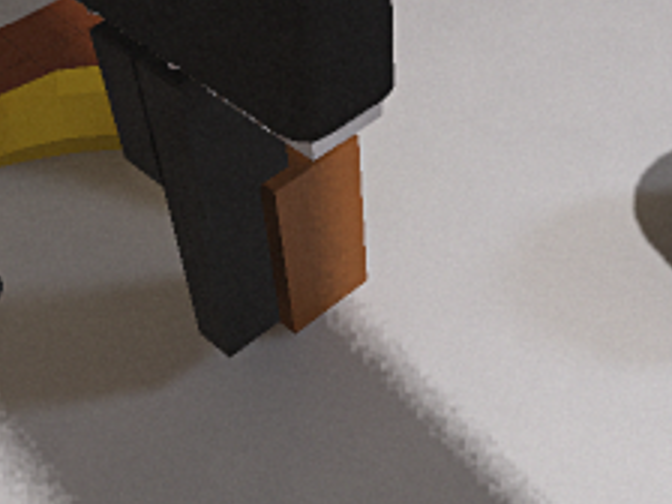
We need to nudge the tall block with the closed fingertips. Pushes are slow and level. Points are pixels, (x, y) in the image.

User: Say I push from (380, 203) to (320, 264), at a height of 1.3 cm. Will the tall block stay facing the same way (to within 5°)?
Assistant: Yes
